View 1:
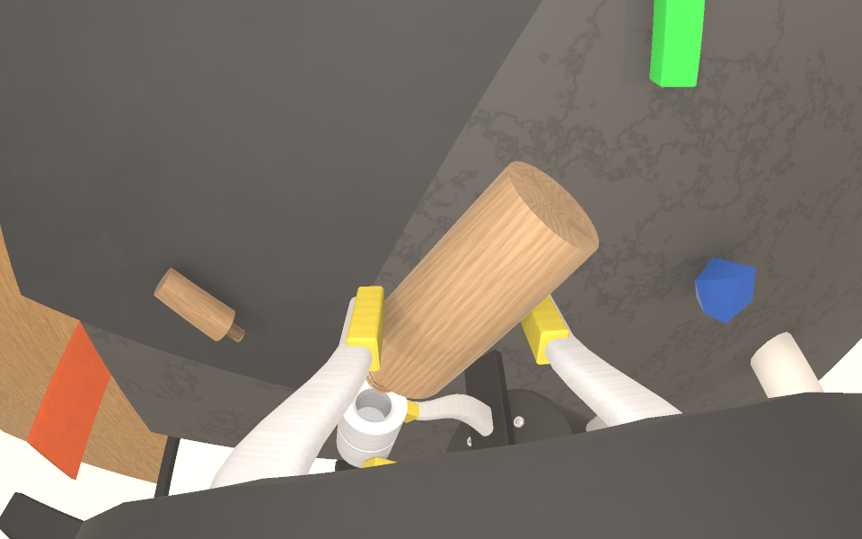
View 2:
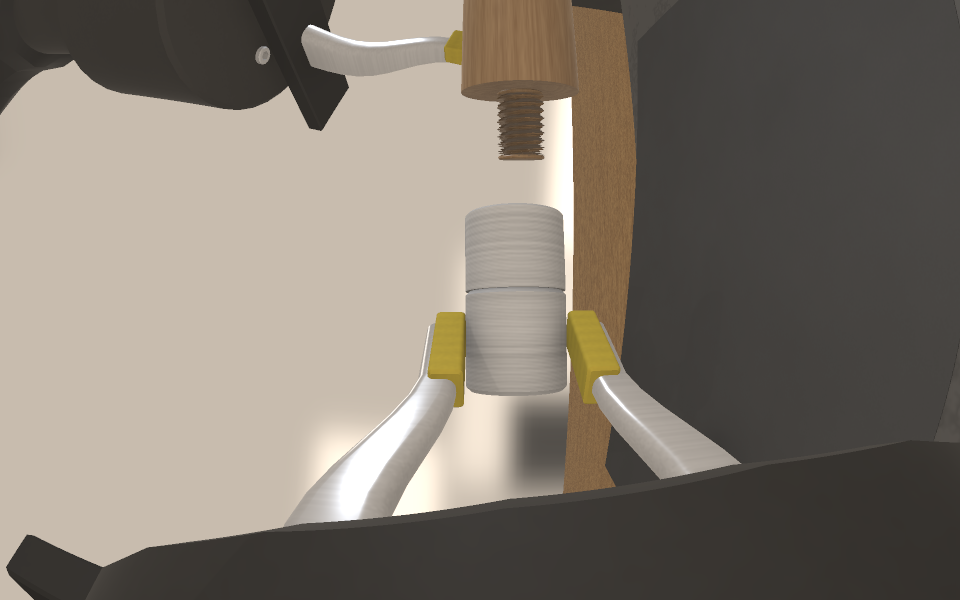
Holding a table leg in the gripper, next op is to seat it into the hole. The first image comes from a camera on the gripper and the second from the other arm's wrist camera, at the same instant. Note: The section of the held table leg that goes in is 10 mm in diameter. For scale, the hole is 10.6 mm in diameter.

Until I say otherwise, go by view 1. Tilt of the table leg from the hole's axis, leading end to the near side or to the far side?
Near side
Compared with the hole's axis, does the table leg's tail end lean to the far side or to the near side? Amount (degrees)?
3° to the far side
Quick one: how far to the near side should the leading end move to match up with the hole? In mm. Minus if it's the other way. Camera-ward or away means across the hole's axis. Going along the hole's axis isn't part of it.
1.8
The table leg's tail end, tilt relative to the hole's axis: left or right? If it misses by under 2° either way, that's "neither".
Right
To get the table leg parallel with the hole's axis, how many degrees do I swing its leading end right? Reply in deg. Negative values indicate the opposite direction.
19
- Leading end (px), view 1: (380, 377)
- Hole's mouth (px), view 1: (374, 402)
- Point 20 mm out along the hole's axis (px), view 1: (383, 367)
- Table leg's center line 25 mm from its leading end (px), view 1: (429, 330)
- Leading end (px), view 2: (521, 159)
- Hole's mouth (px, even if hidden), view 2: (514, 215)
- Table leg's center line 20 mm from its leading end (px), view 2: (519, 66)
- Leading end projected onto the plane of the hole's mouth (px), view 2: (523, 215)
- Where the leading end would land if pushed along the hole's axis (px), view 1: (375, 397)
